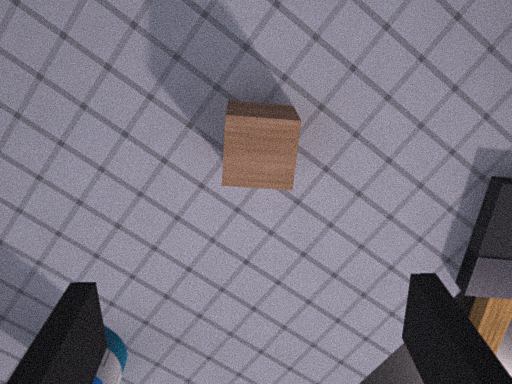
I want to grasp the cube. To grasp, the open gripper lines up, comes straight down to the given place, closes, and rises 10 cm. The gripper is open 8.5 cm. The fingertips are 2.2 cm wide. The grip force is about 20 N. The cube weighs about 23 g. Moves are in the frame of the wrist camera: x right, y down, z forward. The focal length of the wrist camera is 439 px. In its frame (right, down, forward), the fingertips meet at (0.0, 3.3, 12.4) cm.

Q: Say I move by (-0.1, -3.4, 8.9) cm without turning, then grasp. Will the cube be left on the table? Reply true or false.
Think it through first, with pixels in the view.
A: Open fingertips: (166, 191) and (340, 187)
Their height above the table: 2.9 cm
Way in: clear.
The fingers overlap it by 0.5 cm from their tips.
Width at the pads: 3.4 cm
Once gripped, the pads press on it head-on.
Weight: about 23 g
Center of mass: (259, 143), 1.4 cm horizontally from the middle of where it's gripped
The pads can hold that.
Answer: false

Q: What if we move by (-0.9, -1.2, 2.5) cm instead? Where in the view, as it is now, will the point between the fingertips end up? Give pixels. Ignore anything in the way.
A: (228, 253)

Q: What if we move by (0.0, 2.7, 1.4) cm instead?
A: (254, 382)

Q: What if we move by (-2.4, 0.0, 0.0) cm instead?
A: (168, 307)

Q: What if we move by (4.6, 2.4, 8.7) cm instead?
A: (351, 310)

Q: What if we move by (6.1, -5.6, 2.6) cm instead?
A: (432, 124)

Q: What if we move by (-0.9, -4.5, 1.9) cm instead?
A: (227, 153)

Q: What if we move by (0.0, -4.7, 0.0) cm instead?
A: (254, 140)
